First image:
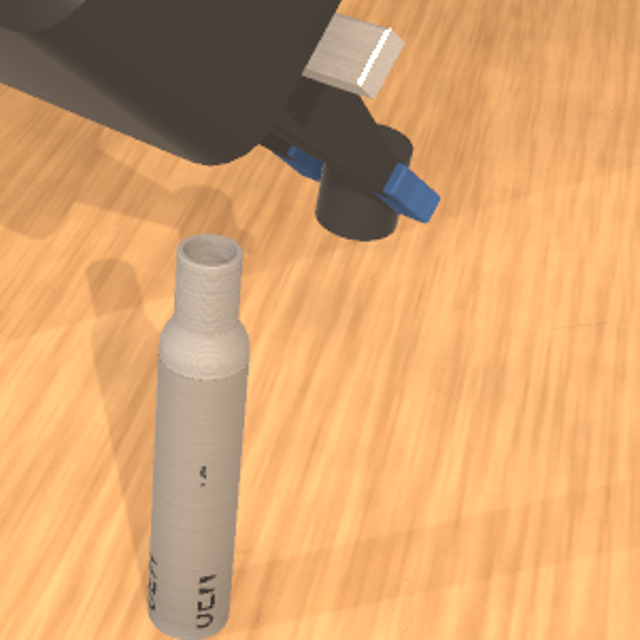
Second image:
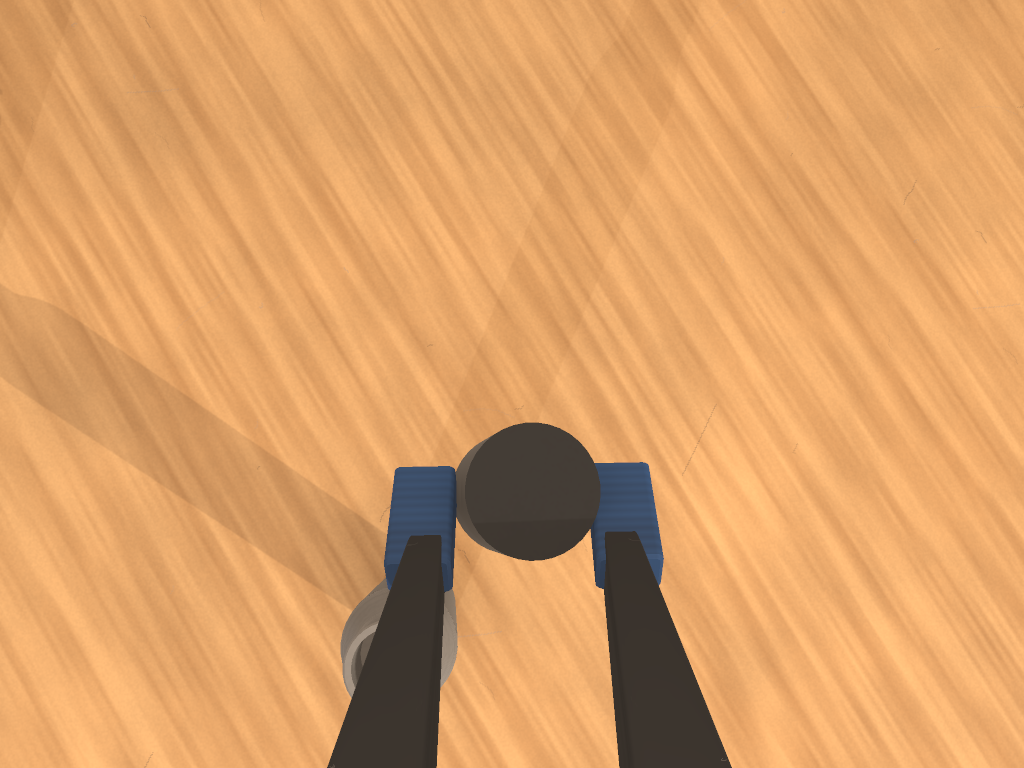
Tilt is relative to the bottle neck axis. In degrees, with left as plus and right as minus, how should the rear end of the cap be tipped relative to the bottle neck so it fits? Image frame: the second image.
+5.0°
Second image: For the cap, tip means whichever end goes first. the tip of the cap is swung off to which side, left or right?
left
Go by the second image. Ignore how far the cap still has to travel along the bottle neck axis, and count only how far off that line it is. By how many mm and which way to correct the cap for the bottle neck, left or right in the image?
19 mm left
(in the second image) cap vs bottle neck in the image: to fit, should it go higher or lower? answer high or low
low
